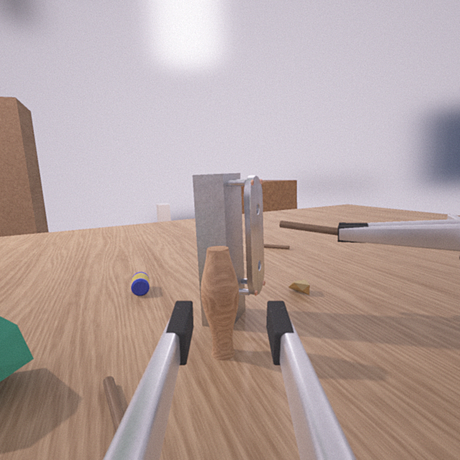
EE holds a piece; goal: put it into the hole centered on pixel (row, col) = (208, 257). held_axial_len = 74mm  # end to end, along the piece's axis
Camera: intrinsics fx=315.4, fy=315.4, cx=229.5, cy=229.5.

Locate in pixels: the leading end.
(280, 223)
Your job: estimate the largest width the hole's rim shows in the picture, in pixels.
10
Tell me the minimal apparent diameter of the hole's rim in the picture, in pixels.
3
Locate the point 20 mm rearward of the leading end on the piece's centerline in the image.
(301, 226)
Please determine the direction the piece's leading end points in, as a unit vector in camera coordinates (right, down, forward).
[-0.92, -0.14, 0.36]
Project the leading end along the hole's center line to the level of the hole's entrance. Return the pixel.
(268, 223)
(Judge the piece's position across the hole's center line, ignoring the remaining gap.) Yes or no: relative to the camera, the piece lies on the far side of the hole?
Yes
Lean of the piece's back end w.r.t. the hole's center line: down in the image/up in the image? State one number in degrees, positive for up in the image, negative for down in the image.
-7
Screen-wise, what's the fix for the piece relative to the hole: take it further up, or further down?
Take it further up on the screen.
